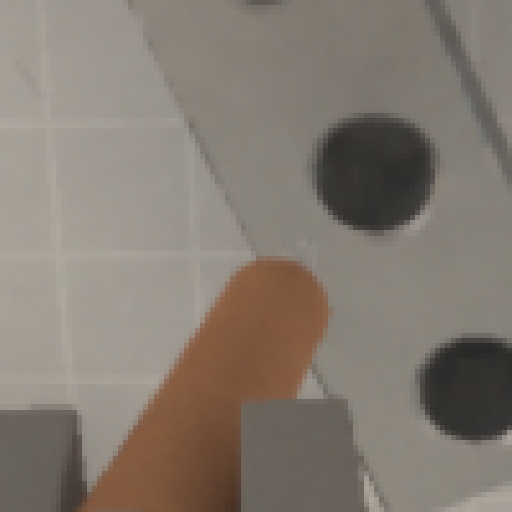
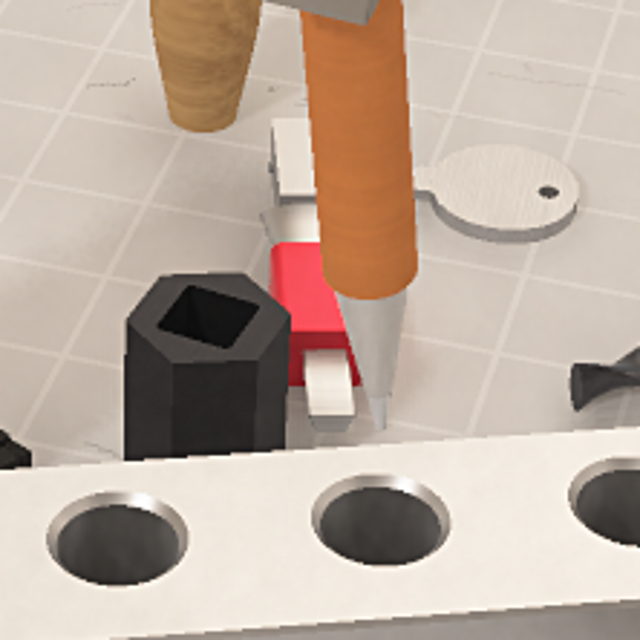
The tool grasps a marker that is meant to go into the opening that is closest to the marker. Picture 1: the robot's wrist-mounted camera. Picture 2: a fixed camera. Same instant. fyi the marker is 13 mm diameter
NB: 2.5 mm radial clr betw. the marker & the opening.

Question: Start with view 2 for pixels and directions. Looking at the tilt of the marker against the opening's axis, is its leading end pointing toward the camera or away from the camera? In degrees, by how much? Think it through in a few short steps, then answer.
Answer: Leading end at [381, 427]
50 mm back along its center line: [361, 149]
If it were straight, that would be at [402, 134]
The difference has a component of 15.8 px toward the camera
At about 4.28 px/mm, that's 15.8 / 4.28 = 3.7 mm
Its back end leans asin(3.7 / 50) = 4° that way, so its leading end points away from the camera
Final answer: away, 4°
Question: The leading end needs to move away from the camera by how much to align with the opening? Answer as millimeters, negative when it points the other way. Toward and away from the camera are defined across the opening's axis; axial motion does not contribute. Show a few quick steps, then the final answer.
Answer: View 2: leading end at [381, 427], opening at [381, 519]
View 1: leading end at [311, 242], opening at [374, 179]
Let g be the gap along the axis, d the offset away from view 2's camera, and s the offset to the right in view 2
s ≈ -0.9 mm
In view 2 it looks 12.9 mm out along the axis: 0.75 g + 0.66 d = 12.9
In view 1 it looks -8.1 mm across the axis (right is positive): 0.97 d + 0.25 s = -8.1
Solving: g = 24.3 mm, d = -8.1 mm
Final answer: 8.1
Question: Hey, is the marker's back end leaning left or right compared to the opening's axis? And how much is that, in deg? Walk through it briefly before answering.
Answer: Leading end at [381, 427]
50 mm back along its center line: [361, 149]
If it were straight, that would be at [402, 134]
The difference has a component of 40.0 px left
At about 7.62 px/mm, that's 40.0 / 7.62 = 5.2 mm
Its back end leans asin(5.2 / 50) = 6° that way, so its leading end points right
Final answer: left, 6°
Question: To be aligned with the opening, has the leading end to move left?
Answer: no
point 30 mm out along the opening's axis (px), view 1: [370, 252]
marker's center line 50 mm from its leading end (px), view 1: [243, 367]
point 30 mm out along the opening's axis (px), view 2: [392, 360]
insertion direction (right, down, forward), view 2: [-0.05, 0.81, 0.58]
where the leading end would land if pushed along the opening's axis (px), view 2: [372, 555]
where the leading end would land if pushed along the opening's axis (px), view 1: [319, 184]
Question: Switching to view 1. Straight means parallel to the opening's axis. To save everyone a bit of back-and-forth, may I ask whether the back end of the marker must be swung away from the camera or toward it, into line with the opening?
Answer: Away
